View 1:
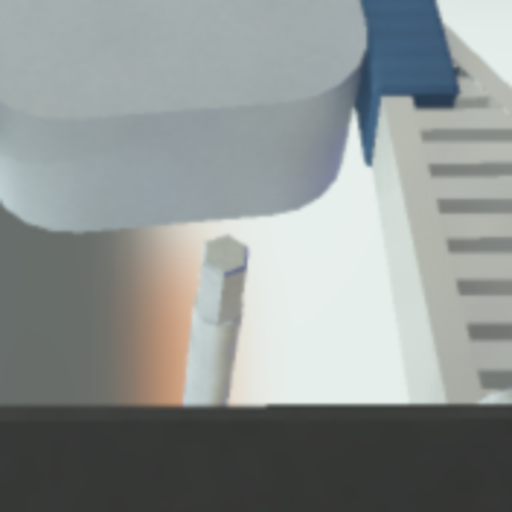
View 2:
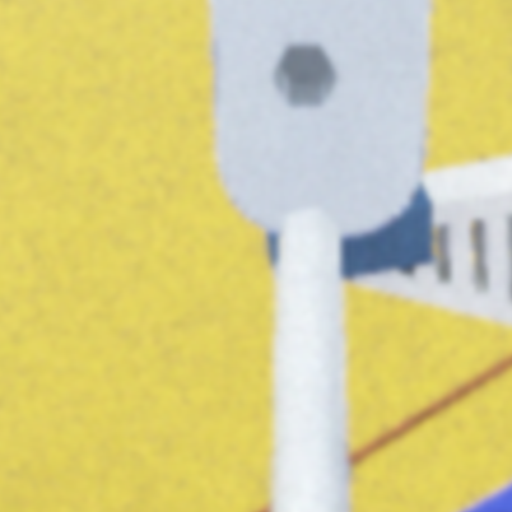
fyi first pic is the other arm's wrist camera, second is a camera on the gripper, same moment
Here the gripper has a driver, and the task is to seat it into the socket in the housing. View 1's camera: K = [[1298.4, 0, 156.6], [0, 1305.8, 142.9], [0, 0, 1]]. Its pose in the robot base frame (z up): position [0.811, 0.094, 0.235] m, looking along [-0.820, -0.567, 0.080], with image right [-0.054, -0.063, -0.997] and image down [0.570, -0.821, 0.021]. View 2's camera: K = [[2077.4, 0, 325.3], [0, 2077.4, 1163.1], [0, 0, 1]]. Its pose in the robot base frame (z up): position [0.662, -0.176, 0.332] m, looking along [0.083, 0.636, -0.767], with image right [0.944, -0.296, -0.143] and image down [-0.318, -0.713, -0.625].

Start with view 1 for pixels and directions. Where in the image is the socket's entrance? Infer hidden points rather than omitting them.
[170, 121]

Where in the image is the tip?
[225, 253]

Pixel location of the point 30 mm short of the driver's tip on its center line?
[207, 390]

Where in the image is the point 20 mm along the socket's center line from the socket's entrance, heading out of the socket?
[167, 242]

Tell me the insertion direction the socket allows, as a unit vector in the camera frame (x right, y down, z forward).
[0.01, -0.62, -0.79]

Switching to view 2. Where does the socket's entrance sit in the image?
[304, 76]

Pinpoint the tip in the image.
[308, 236]

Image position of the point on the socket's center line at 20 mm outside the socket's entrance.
[302, 155]

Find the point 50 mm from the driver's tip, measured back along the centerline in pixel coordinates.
[310, 493]

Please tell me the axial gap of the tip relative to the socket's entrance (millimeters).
22 mm

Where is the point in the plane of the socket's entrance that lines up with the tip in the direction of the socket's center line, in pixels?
[311, 143]

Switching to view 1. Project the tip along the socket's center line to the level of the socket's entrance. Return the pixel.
[237, 121]

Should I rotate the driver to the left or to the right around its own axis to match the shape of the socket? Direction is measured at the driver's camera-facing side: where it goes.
right

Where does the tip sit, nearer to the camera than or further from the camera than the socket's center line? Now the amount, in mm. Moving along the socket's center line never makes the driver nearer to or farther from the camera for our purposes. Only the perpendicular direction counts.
further, 1 mm

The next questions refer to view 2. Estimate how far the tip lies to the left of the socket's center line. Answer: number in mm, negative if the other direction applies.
-1

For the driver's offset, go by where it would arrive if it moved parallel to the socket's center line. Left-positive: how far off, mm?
-1 mm

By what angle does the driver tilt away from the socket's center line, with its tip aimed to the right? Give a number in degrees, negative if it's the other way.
-1
